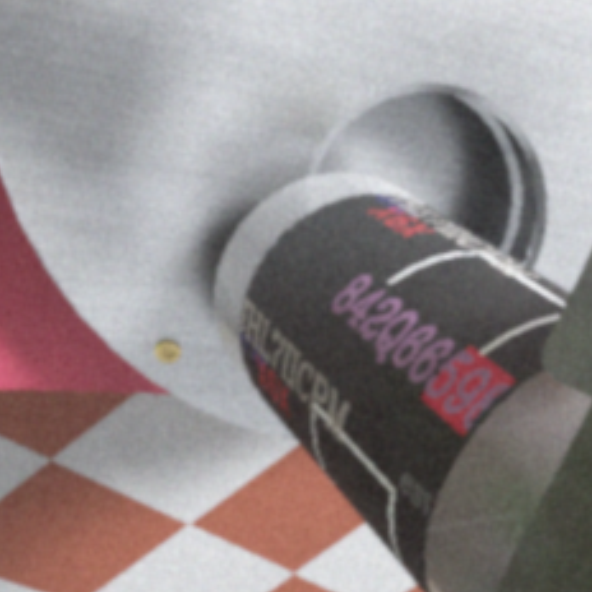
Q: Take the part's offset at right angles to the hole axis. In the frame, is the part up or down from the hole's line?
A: It's down from the line in the frame.
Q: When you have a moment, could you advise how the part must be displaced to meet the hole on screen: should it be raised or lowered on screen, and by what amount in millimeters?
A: Raised, 10.3 mm
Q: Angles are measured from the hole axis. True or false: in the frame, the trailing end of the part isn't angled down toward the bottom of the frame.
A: False
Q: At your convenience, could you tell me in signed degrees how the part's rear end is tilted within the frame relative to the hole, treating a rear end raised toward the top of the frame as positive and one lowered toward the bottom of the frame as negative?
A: -5°
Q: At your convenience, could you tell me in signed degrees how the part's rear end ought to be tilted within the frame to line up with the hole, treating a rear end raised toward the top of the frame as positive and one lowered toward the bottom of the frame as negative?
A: +5°
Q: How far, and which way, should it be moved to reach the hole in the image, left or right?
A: 27.0 mm right
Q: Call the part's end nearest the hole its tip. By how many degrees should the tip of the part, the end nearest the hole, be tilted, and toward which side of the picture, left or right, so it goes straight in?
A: 9° to the right
